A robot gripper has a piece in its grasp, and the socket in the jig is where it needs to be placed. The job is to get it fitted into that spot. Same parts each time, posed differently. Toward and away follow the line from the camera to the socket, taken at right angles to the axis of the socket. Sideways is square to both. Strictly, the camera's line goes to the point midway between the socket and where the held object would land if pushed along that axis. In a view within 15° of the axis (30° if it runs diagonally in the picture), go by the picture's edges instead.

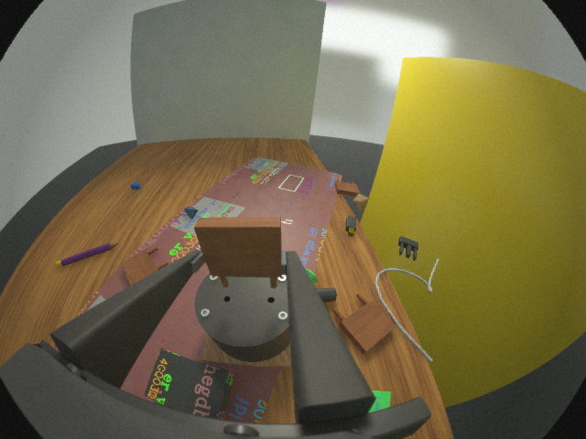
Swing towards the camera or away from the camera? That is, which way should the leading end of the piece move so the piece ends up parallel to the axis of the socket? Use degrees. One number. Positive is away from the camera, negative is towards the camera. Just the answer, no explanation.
1
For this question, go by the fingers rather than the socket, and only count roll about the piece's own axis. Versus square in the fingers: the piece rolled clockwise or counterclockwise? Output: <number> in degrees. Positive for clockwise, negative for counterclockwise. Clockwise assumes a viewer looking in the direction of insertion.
0
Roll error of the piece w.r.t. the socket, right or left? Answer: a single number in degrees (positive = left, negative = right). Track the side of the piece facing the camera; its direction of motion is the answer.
0
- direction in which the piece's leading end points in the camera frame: [-0.03, 0.81, 0.59]

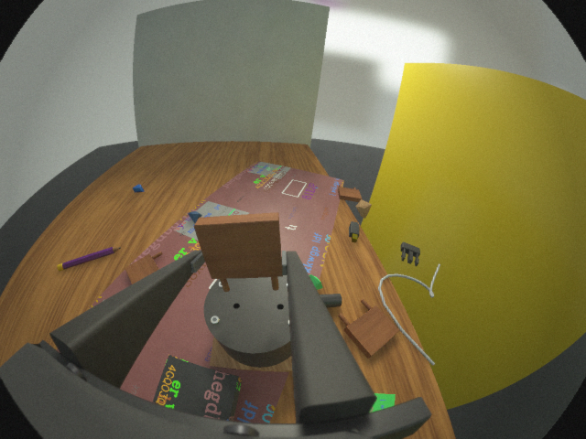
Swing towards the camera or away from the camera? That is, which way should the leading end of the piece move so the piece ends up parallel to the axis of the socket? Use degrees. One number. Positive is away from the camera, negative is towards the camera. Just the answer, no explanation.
7
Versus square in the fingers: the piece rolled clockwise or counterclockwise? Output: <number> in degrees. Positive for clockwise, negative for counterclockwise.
-2
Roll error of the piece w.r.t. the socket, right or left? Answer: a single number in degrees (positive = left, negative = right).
-2
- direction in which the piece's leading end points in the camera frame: [0.02, 0.87, 0.50]

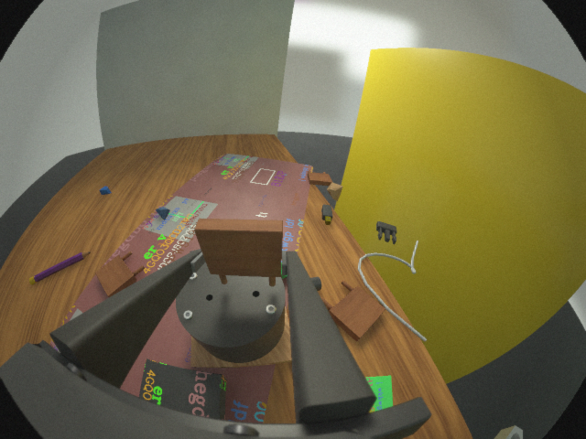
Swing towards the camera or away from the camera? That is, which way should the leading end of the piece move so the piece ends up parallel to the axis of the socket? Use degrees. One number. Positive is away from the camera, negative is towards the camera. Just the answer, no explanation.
-3
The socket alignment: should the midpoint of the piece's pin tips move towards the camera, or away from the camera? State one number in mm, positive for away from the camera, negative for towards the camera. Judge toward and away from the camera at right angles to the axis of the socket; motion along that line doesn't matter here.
-3.0
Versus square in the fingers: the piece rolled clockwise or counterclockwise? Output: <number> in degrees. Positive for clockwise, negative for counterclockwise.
0
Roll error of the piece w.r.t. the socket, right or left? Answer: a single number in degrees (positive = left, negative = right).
9
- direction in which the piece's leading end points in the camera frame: [-0.07, 0.76, 0.65]

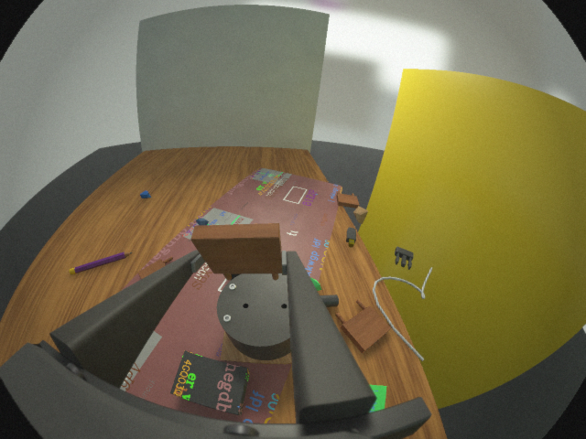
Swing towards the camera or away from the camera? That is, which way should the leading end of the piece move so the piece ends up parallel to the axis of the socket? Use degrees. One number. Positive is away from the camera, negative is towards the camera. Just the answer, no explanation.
-13
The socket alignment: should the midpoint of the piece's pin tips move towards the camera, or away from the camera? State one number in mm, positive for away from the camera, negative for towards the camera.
1.3
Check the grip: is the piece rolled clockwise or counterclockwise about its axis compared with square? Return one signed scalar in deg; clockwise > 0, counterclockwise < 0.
0
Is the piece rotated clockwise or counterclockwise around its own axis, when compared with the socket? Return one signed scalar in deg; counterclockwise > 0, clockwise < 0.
0
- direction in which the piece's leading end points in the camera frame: [0.00, 0.65, 0.76]

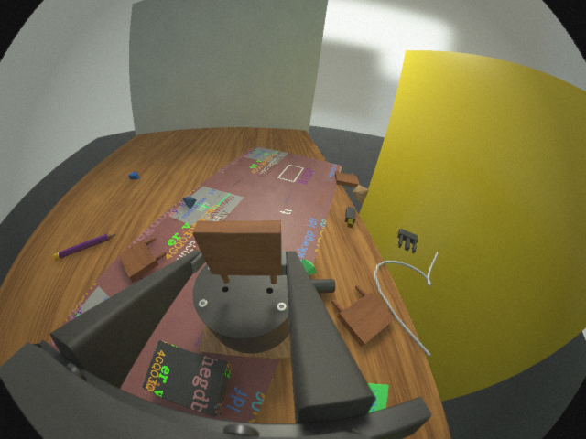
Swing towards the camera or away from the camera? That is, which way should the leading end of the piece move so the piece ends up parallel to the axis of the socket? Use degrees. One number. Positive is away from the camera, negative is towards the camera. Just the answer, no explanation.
-4
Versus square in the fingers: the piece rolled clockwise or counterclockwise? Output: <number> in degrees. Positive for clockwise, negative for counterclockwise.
0
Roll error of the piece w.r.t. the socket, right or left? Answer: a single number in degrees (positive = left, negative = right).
0
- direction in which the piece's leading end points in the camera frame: [-0.03, 0.73, 0.69]

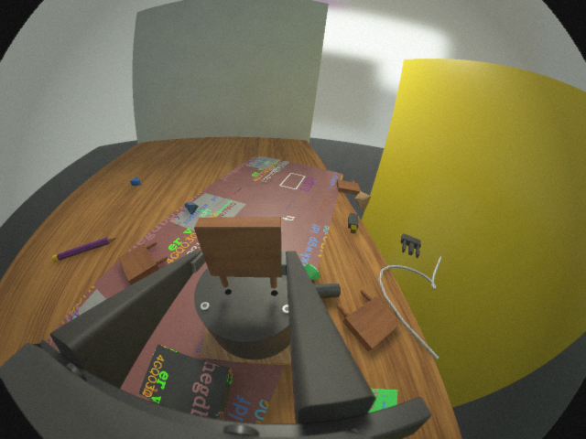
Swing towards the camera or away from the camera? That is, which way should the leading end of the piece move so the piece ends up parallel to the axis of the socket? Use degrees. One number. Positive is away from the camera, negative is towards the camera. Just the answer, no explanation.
0
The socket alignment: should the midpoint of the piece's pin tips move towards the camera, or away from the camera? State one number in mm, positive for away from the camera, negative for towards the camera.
0.0
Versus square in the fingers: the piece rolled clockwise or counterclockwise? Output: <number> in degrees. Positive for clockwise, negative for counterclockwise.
0
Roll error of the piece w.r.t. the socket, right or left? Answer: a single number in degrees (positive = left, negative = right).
0
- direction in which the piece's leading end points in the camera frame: [-0.03, 0.81, 0.59]

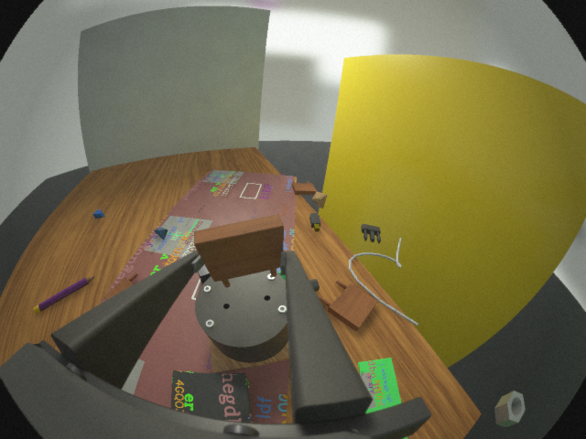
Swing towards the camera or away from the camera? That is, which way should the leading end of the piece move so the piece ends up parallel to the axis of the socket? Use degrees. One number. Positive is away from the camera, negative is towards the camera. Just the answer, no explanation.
-11
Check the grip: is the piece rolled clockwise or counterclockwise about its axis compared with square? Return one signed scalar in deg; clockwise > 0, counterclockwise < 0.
-16
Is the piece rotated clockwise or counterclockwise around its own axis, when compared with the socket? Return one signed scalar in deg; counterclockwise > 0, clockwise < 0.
0
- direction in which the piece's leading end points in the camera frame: [-0.04, 0.69, 0.72]
